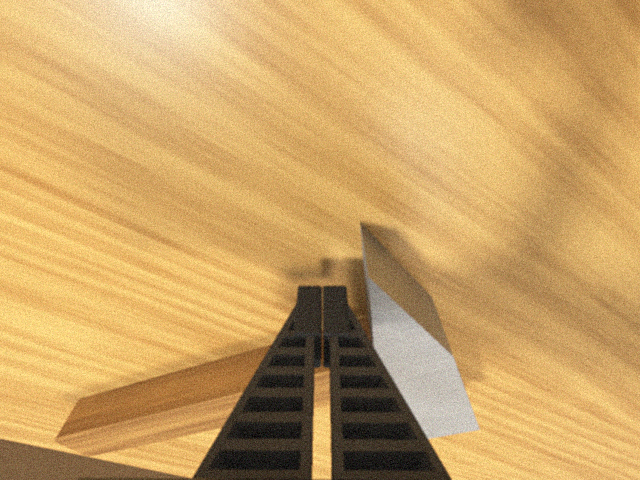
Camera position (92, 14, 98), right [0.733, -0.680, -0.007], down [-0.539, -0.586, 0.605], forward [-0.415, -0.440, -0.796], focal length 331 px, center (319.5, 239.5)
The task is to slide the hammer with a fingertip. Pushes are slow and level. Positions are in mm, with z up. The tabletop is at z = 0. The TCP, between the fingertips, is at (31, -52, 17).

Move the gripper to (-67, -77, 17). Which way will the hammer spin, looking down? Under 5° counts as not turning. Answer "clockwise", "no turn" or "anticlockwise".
anticlockwise
